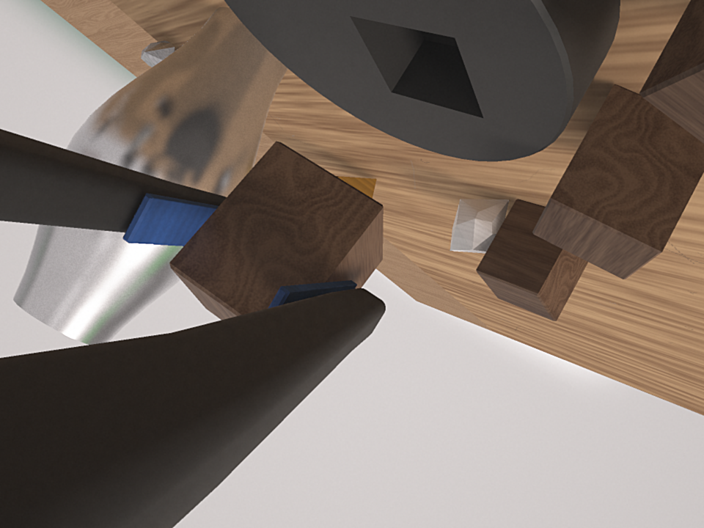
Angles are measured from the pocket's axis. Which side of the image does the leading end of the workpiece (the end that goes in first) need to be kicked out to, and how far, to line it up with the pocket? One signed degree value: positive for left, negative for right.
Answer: 6.5°

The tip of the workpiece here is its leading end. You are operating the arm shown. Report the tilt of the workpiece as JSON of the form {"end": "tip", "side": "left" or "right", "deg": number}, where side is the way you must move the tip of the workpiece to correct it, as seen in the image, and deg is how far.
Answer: {"end": "tip", "side": "left", "deg": 6.5}

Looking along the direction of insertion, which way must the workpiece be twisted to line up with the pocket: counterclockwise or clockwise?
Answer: counterclockwise

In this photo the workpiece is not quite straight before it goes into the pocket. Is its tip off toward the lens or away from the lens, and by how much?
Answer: Away from the lens, 7.3°

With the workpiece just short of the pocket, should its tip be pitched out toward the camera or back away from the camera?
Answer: Out toward the camera

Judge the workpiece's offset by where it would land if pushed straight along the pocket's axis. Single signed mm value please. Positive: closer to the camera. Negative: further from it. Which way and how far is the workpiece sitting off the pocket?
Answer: 6.1
